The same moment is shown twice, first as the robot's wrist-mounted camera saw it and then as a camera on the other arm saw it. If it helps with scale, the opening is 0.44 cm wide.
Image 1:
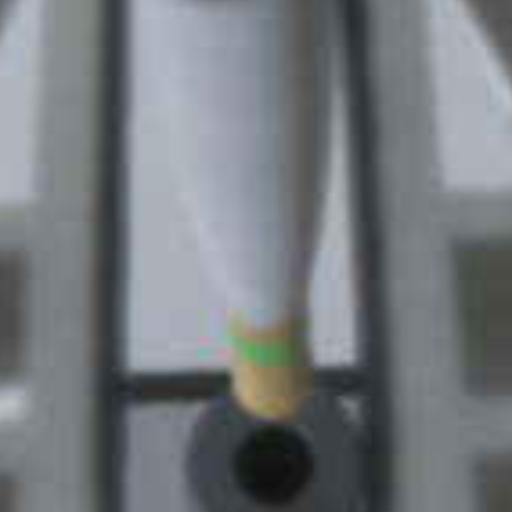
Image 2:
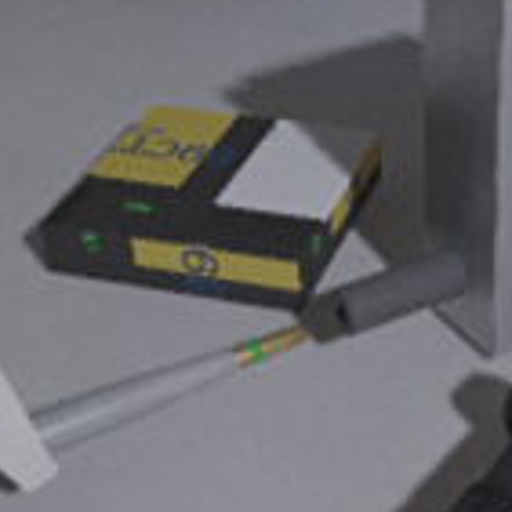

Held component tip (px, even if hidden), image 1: (275, 389)
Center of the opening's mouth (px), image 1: (274, 463)
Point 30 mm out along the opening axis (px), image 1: (275, 252)
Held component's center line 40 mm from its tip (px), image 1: (246, 63)
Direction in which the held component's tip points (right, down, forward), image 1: [-0.01, 0.52, 0.86]
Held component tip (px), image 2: (303, 332)
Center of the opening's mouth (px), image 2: (340, 313)
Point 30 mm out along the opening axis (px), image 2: (195, 366)
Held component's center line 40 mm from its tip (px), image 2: (103, 410)
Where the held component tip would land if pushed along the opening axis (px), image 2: (340, 318)
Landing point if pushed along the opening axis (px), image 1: (275, 439)
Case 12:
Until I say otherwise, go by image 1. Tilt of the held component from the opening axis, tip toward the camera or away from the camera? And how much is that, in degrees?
Away, 0.2 deg
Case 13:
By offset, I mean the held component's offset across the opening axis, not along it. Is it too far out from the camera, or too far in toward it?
Too far out from the camera, 1 mm.
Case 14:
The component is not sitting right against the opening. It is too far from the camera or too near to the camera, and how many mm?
Too far from the camera, by 1 mm.
